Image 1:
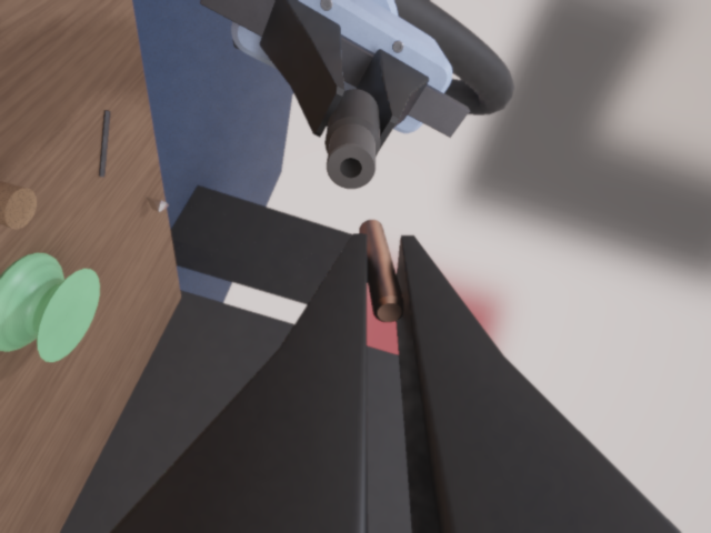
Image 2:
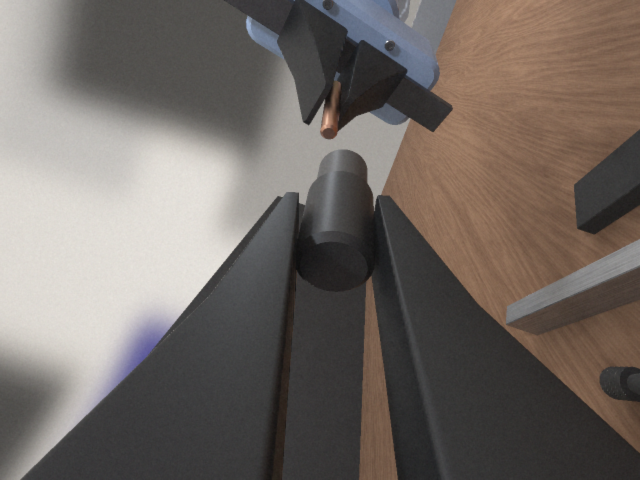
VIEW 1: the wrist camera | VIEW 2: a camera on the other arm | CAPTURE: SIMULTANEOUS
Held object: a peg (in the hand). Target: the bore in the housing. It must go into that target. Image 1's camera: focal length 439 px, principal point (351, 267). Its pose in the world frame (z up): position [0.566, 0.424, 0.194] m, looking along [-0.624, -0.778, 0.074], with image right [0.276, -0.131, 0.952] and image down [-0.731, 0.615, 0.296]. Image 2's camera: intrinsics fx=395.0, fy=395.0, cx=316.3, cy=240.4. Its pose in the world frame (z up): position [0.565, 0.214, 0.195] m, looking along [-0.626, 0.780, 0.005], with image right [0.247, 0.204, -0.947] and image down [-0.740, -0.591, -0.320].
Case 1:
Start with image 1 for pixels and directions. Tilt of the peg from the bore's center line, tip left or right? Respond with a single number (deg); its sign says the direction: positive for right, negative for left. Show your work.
Tip at (370, 228)
30 mm back along its center line: (388, 306)
If it were straight, that would be at (371, 324)
The difference has a component of 15.5 px right
At about 5.62 px/mm, that's 15.5 / 5.62 = 2.8 mm
Its tail end leans asin(2.8 / 30) = 5° that way, so its tip points left
Answer: -5

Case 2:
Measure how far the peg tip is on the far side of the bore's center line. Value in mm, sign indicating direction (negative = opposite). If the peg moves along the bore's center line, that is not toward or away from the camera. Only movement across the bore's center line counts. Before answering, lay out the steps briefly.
Image 1: tip at (370, 228), bore at (350, 168)
Image 2: tip at (328, 133), bore at (343, 171)
Let g be the gap along the axis, d the offset away from image 1's camera, and s the offset to the right in image 1
s ≈ 5.4 mm
In image 1 it looks 13.5 mm out along the axis: 0.46 g + 0.89 d - 0.04 s = 13.5
In image 2 it looks 11.8 mm out along the axis: 0.48 g - 0.78 d + 0.4 s = 11.8
Solving: g = 24.5 mm, d = 2.7 mm
Answer: 2.7

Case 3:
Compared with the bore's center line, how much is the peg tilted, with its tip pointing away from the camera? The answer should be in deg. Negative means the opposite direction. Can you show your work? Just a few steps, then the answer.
If it were straight, the peg would be seen about 35° from end-on
It's seen about 28° from end-on
Its tail end leans 35 - 28 = 7° towards the camera, so its tip points away from the camera
Answer: 7

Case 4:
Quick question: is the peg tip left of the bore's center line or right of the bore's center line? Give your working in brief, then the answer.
Tip at (370, 228), bore at (350, 168)
Gap along the axis ≈ 24.6 mm
Pushed straight in, it lands at (370, 177)
Its miss has a component of 19.5 px right
Scale that way ≈ 3.65 px/mm
Offset = 19.5 / 3.65 = 5.3 mm
Answer: Right
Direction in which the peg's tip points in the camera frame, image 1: [-0.07, -0.53, 0.85]
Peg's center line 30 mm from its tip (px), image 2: (334, 88)
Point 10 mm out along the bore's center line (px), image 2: (344, 154)
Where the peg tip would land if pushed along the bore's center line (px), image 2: (322, 169)

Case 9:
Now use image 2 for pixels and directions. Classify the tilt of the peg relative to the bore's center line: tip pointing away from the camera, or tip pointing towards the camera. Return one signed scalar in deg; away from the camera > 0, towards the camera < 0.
10
